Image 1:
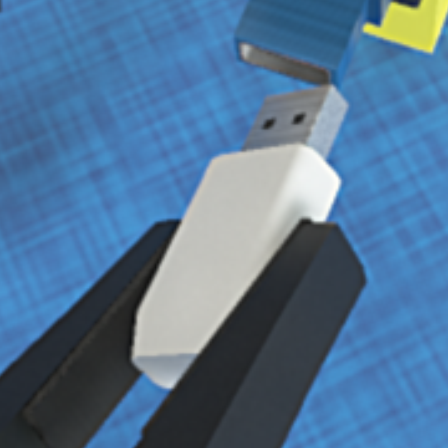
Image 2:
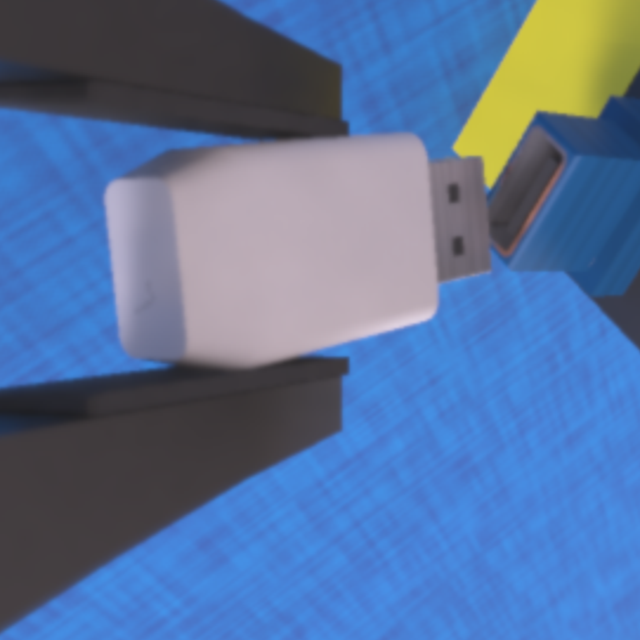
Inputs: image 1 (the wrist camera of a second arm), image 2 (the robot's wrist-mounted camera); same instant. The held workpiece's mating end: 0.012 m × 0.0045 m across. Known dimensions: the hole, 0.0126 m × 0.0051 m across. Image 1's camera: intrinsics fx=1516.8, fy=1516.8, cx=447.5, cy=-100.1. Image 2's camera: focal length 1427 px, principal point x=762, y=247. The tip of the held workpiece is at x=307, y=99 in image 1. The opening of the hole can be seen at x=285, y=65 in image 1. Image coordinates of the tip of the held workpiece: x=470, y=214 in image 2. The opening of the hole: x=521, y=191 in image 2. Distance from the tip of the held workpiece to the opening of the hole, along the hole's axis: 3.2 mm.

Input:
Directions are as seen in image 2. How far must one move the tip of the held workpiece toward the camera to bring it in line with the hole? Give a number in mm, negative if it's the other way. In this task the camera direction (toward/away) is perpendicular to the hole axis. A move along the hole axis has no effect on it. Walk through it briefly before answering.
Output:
Image 2: tip at x=470, y=214, hole at x=521, y=191
Image 1: tip at x=307, y=99, hole at x=285, y=65
Let g be the gap along the axis, d the offset away from image 2's camera, and s the offset downward in image 2
s ≈ 2.6 mm
In image 2 it looks 5.0 mm out along the axis: 0.67 g + 0.74 d - 0.01 s = 5.0
In image 1 it looks 3.2 mm out along the axis: 0.91 g + 0.27 d - 0.3 s = 3.2
Solving: g = 3.2 mm, d = 3.9 mm
Answer: 3.9

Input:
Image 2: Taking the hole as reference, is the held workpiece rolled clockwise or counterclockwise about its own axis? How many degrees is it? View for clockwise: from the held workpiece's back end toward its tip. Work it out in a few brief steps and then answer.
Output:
Across its tip, its midline runs from x=466, y=156 to x=475, y=271
Matched to the hole, that would run from x=497, y=168 to x=444, y=259
So it's rolled about 39° counterclockwise
Answer: Counterclockwise, 39°

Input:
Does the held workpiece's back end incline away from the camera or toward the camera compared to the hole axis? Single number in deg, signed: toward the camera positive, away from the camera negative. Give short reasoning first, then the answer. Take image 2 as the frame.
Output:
If it were straight, the held workpiece would be seen about 44° from end-on
It's seen about 36° from end-on
Its back end leans 44 - 36 = 8° toward the camera, so its tip points away from the camera
Answer: 8

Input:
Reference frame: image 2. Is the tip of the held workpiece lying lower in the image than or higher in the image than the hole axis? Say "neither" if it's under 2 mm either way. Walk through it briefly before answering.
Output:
Tip at x=470, y=214, hole at x=521, y=191
Gap along the axis ≈ 3.2 mm
Pushed straight in, it lands at x=492, y=215
Its miss has a component of 25.0 px down in the image
Scale that way ≈ 9.57 px/mm
Offset = 25.0 / 9.57 = 2.6 mm
Answer: Lower

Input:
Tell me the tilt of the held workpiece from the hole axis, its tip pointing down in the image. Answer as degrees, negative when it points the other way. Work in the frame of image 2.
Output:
-7

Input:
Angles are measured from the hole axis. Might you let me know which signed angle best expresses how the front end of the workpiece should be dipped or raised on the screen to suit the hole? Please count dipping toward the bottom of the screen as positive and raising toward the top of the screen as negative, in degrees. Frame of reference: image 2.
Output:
+7°

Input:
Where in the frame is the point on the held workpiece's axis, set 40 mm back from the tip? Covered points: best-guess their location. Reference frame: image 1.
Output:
x=193, y=354

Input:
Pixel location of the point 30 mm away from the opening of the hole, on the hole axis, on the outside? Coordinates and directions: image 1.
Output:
x=200, y=263

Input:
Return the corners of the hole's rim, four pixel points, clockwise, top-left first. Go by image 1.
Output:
x=242, y=43, x=328, y=71, x=328, y=87, x=244, y=59

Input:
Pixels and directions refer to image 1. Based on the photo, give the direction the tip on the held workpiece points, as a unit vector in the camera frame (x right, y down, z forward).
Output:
[0.28, -0.68, 0.68]

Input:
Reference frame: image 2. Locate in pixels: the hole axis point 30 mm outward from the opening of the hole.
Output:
x=285, y=177

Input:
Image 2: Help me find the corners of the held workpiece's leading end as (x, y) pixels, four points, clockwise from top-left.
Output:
x=448, y=157, x=484, y=155, x=493, y=271, x=457, y=271

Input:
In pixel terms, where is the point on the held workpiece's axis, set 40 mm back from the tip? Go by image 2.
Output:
x=168, y=265

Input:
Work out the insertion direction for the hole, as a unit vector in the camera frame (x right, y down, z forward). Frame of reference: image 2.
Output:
[0.53, 0.01, 0.85]

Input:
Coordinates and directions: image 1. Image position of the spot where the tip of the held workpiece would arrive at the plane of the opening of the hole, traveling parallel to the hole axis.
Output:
x=315, y=80
